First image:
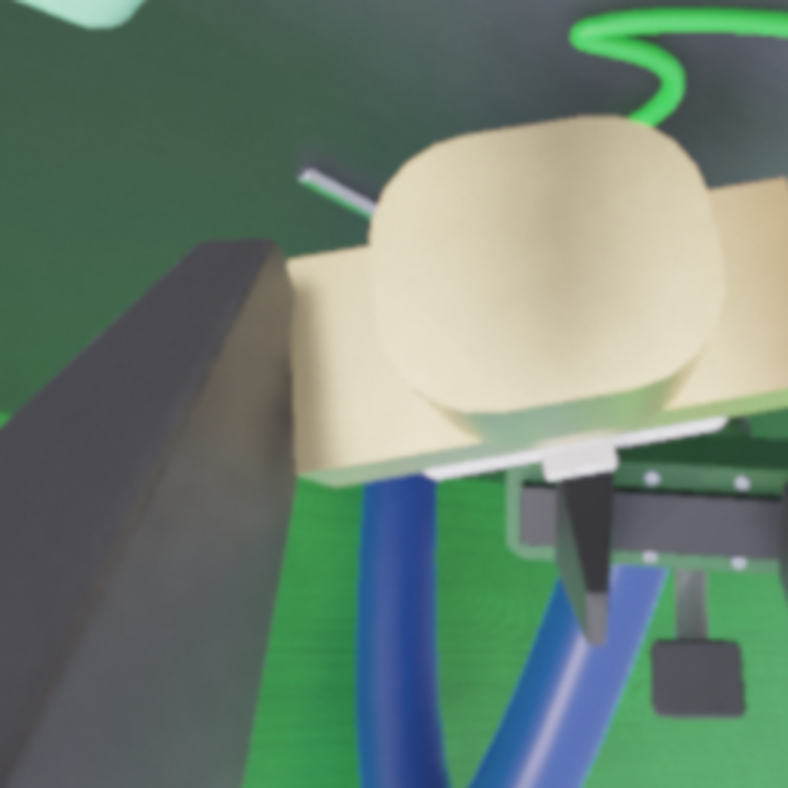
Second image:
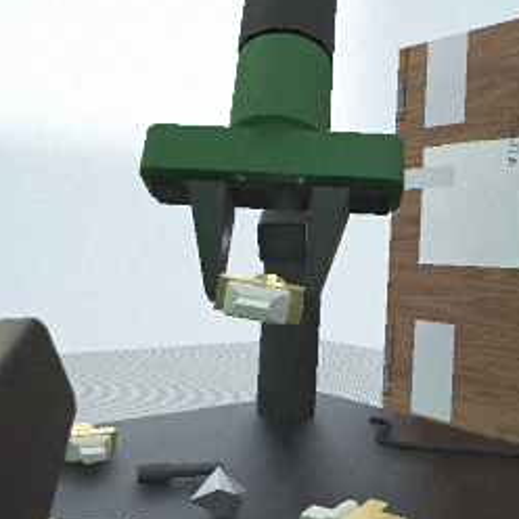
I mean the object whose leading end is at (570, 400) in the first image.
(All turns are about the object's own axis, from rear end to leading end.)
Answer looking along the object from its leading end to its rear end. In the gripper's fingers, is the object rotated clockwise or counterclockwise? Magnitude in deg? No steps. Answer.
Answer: 7.1° clockwise
